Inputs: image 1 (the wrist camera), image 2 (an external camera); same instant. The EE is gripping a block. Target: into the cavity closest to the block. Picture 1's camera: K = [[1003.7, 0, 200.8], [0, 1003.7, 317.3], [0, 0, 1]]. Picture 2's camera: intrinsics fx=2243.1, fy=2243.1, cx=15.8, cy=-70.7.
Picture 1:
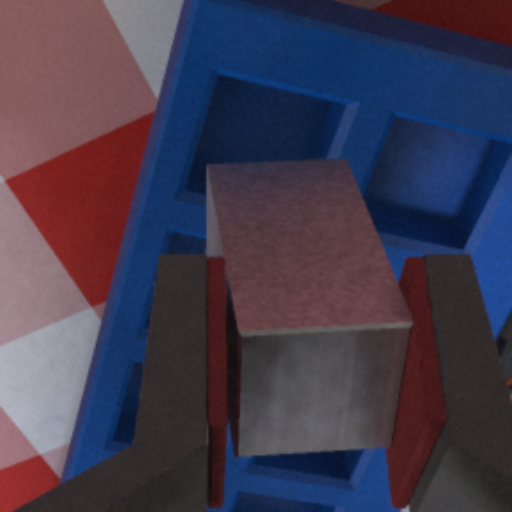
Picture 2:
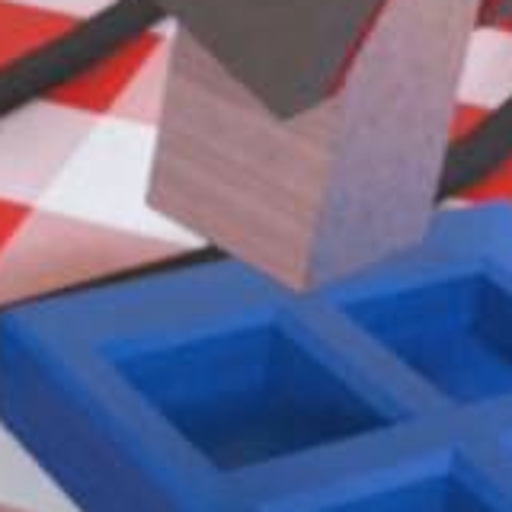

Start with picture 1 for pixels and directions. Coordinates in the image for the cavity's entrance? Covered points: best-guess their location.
[264, 152]
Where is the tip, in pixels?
[273, 219]
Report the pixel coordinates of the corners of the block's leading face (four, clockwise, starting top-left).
[209, 165], [342, 159], [331, 268], [208, 275]
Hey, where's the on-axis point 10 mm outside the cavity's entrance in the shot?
[270, 184]
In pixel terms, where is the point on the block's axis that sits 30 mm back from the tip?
[310, 357]
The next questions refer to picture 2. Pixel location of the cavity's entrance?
[251, 381]
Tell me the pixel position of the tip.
[283, 225]
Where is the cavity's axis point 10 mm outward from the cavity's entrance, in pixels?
[264, 292]
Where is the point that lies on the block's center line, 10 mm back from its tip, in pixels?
[303, 130]
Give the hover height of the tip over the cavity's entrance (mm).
17.8 mm
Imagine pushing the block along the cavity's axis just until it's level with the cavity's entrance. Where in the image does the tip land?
[258, 388]
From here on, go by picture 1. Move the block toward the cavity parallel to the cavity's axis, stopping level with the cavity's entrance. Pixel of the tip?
[262, 159]
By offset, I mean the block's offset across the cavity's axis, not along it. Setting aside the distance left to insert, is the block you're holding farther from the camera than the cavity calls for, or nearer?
Farther
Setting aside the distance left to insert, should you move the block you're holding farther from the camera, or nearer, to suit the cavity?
Nearer
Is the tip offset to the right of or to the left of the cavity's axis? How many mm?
Left, 0.5 mm
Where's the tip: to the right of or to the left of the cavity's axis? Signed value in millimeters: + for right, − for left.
-0.5
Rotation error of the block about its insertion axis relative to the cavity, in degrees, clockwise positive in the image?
-15
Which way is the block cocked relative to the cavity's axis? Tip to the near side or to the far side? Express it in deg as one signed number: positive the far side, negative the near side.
-2
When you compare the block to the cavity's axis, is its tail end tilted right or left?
Right
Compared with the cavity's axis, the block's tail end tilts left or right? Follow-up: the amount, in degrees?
Right, 3°
